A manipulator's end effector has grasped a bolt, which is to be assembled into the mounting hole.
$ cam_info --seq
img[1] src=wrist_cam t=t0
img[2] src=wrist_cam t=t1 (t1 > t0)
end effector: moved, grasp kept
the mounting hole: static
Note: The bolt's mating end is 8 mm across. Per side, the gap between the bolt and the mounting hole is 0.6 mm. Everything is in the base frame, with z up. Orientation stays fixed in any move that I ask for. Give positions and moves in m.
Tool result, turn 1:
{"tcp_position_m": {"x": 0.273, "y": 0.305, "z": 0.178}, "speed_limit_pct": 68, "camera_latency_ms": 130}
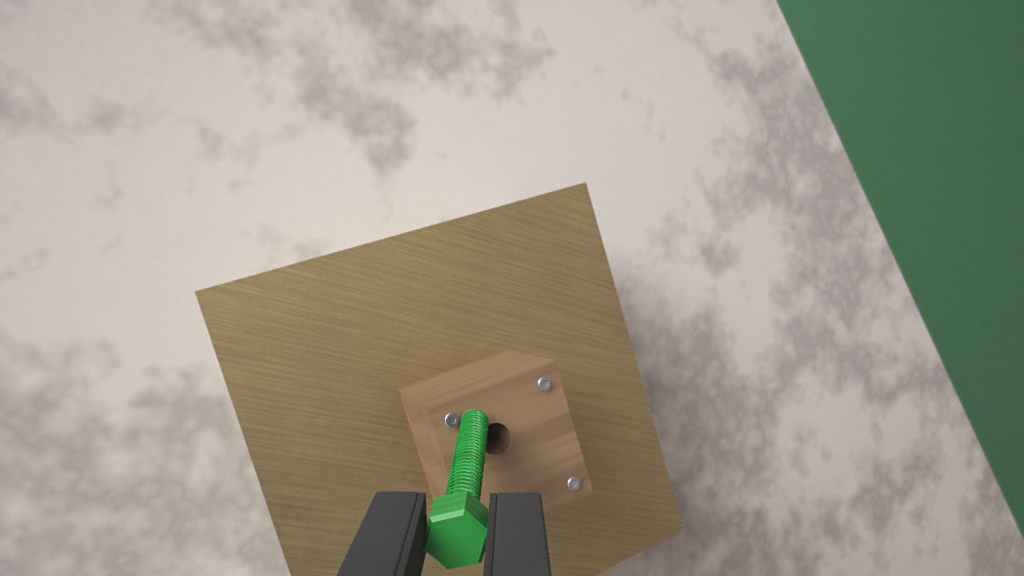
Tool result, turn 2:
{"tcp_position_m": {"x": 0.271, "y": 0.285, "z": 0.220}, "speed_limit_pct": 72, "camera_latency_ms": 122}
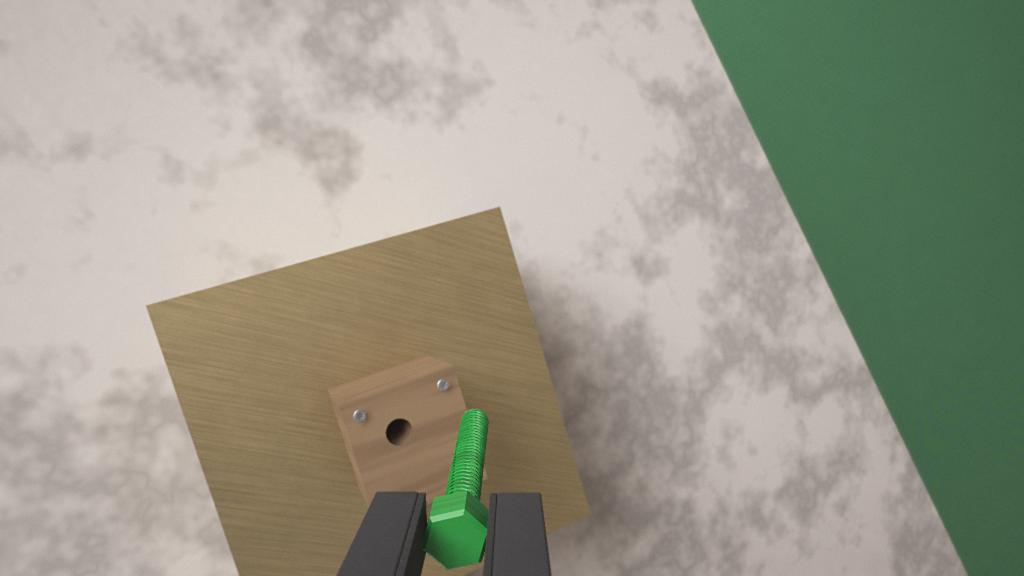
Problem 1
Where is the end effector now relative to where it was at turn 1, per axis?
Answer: {"x": -0.002, "y": -0.020, "z": 0.042}

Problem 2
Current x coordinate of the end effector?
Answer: 0.271
